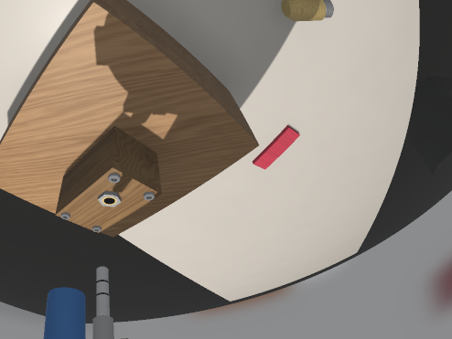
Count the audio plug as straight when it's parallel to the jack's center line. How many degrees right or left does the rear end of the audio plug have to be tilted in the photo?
4° left.

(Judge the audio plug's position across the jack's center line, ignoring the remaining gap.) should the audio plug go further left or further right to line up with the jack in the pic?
further right

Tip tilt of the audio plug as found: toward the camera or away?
As found, the tip is tilted 12° away from the camera.

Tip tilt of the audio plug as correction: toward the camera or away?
As correction, the tip should be tilted 12° toward the camera.

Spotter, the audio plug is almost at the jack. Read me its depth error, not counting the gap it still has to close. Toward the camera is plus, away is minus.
-4.7 mm

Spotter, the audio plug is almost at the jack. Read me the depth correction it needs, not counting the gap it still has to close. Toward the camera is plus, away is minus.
+4.7 mm
